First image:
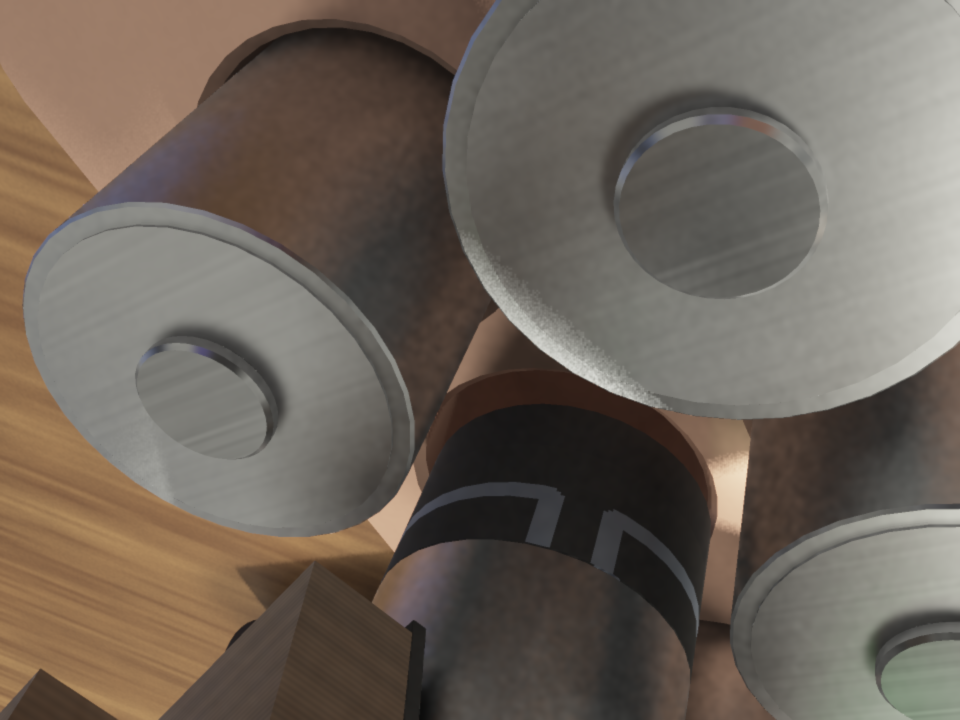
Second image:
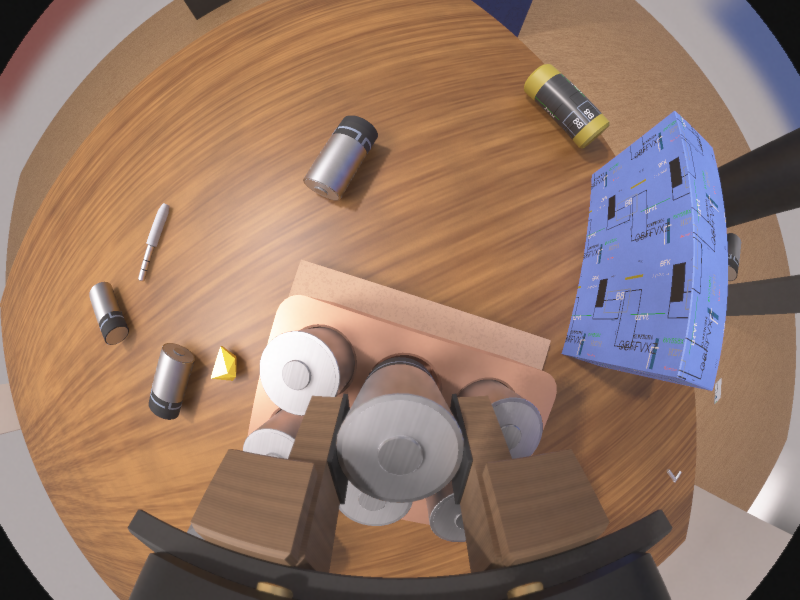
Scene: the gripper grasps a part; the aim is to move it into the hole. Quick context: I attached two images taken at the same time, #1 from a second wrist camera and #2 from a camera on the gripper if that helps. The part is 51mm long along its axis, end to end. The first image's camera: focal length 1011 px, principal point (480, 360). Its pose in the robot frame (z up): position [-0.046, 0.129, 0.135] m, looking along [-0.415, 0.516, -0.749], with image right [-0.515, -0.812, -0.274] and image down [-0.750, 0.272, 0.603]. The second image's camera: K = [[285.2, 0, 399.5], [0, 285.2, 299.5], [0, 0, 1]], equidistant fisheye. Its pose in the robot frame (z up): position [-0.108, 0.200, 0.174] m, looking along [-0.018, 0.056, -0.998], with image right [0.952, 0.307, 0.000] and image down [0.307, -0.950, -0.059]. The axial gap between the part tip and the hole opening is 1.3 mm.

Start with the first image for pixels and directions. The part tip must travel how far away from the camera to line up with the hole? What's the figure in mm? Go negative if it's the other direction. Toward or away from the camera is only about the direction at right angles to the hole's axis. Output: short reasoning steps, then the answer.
The first image: leading end at (568, 509), hole at (559, 490)
The second image: leading end at (400, 391), hole at (403, 390)
Let g be the gap along the axis, d the offset away from the first image's camera, and s the offset to the right in the first image
s ≈ 1.2 mm
In the first image it looks 1.4 mm out along the axis: 0.73 g + 0.69 d - 0.01 s = 1.4
In the second image it looks 0.3 mm out along the axis: 0.26 g - 0.85 d + 0.46 s = 0.3
Solving: g = 1.3 mm, d = 0.7 mm
Final answer: -0.7
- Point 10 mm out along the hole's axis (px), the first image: (534, 572)
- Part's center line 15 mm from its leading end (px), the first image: (529, 641)
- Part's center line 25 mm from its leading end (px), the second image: (400, 414)
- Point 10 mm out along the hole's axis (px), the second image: (404, 398)
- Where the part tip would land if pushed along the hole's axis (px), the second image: (400, 390)
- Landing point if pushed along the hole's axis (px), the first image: (571, 499)
